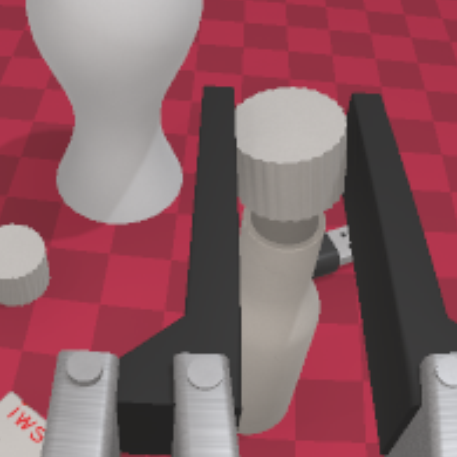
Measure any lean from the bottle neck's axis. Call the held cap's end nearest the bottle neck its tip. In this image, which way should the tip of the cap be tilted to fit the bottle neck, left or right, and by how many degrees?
Left, 10 degrees
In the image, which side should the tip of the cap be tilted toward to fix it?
Left
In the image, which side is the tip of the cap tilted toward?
Right
